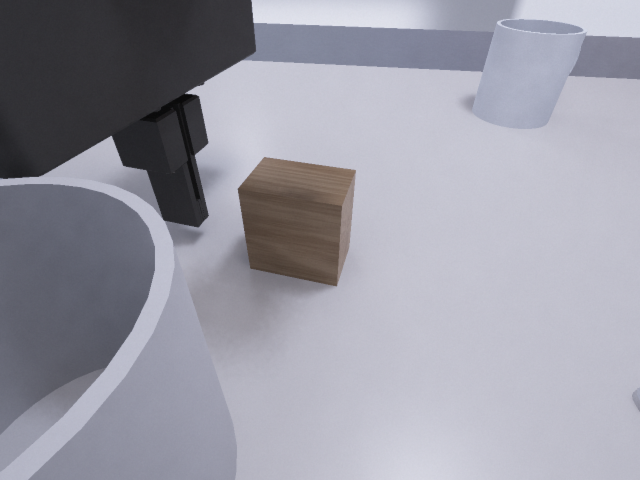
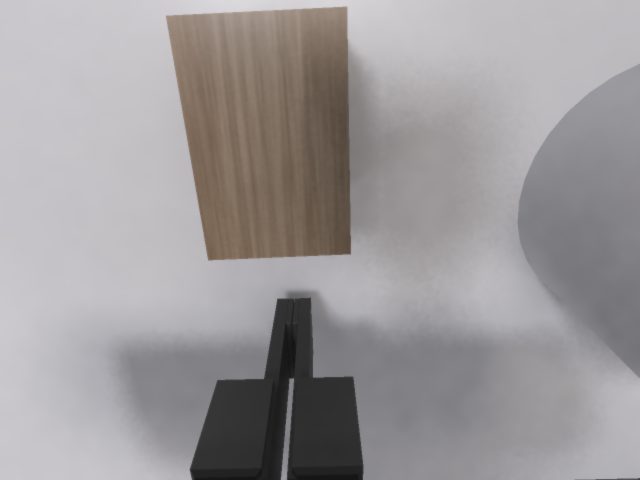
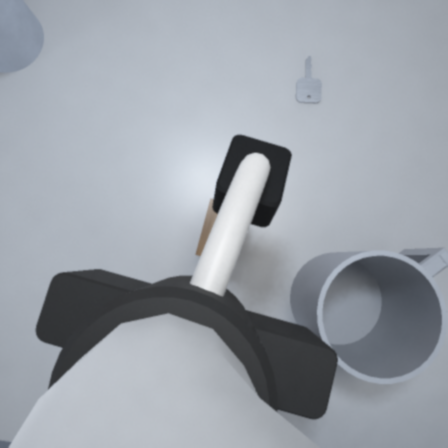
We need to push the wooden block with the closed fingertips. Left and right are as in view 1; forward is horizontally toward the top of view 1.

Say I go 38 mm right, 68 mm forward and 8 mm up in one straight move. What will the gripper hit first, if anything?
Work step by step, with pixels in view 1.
Path of the gripper's tip: (186, 218) to (265, 150)
Height above the table: 12 mm to 20 mm
Nothing is in the way.
Answer: Nothing
